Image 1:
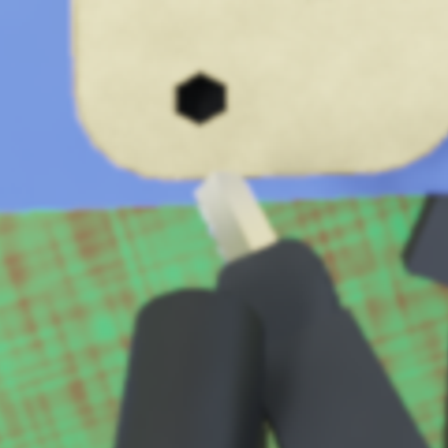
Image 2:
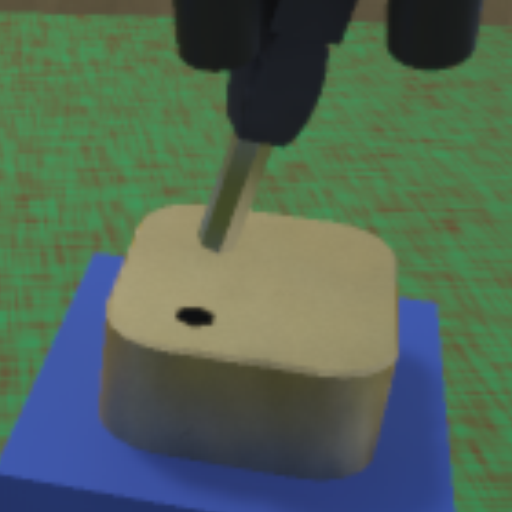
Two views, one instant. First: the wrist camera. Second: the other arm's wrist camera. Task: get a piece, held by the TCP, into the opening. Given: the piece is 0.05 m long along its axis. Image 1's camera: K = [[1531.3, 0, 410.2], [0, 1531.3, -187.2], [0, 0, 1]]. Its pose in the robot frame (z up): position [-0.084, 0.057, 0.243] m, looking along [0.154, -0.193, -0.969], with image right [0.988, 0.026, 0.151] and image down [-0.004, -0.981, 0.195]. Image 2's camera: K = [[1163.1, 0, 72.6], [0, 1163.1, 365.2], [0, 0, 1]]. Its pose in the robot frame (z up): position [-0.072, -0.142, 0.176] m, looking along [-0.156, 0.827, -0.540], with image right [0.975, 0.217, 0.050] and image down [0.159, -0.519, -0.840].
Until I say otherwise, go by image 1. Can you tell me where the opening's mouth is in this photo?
(200, 98)

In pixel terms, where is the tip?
(221, 193)

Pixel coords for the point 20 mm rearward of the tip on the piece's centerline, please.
(277, 306)

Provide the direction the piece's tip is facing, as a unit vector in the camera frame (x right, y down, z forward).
[-0.34, -0.23, 0.91]

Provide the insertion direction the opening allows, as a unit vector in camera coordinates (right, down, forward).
[-0.15, -0.20, 0.97]

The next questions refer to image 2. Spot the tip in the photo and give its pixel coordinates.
(215, 243)

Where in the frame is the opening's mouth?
(195, 316)

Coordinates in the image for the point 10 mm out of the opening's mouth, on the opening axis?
(203, 252)

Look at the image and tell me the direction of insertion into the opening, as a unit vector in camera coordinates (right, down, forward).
[-0.05, 0.84, 0.54]

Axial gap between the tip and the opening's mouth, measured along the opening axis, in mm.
13.5 mm

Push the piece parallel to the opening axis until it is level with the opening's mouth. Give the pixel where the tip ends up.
(203, 333)

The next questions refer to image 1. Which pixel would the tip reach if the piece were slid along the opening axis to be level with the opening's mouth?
(217, 135)

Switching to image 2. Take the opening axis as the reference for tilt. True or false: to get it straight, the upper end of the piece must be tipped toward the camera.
False

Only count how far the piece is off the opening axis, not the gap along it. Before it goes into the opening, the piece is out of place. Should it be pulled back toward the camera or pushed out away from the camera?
Pushed out

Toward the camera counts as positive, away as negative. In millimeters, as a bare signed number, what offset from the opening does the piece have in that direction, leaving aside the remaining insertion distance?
4.1

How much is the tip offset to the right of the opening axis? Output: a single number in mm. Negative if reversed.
1.4

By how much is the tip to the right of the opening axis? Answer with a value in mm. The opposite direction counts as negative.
1.4

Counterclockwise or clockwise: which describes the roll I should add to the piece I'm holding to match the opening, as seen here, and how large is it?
Clockwise, 18°.

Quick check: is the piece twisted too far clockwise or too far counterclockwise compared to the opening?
counterclockwise

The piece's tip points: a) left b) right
a

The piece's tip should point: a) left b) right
b

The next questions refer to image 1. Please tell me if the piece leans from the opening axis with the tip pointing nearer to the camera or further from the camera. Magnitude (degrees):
3 degrees nearer
